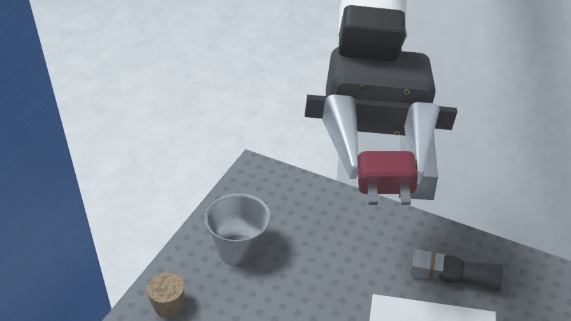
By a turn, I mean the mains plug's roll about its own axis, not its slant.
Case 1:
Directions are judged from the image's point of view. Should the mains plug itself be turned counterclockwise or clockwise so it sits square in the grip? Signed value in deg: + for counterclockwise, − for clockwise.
-7
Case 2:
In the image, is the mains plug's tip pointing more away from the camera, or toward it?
Toward
